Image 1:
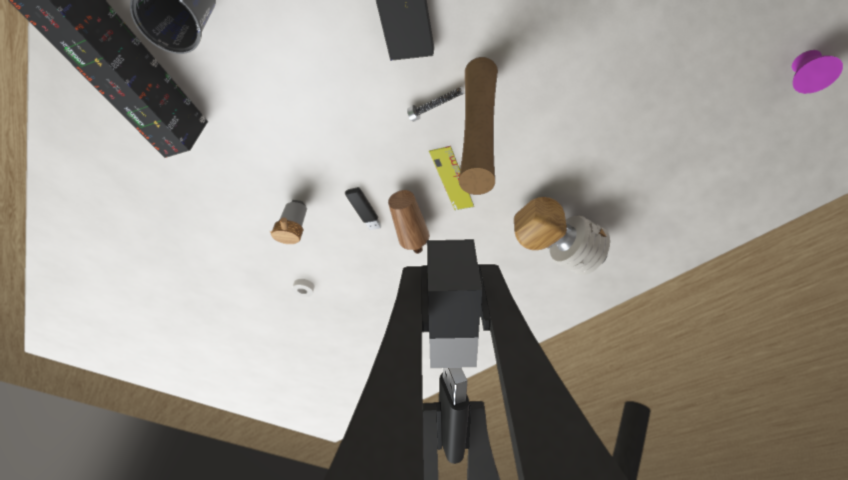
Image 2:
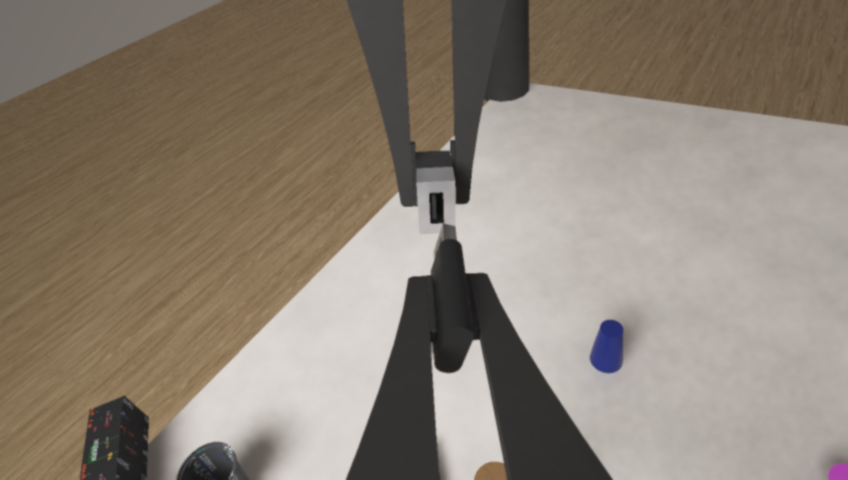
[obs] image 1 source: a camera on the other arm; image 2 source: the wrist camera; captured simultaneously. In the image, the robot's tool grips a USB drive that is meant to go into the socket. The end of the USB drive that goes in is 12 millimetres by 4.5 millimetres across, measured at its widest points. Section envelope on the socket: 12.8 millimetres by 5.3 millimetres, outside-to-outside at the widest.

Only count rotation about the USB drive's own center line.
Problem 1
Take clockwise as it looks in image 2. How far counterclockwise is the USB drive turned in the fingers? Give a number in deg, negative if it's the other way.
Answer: -17
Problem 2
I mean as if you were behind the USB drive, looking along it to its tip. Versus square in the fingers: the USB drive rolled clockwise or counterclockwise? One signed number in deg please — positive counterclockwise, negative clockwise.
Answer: -17
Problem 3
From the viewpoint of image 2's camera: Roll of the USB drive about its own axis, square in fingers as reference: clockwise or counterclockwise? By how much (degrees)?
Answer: 17° clockwise
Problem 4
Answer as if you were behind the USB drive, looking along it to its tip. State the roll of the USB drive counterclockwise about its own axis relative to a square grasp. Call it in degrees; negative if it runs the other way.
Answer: -17
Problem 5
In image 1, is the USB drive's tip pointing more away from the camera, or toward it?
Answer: toward
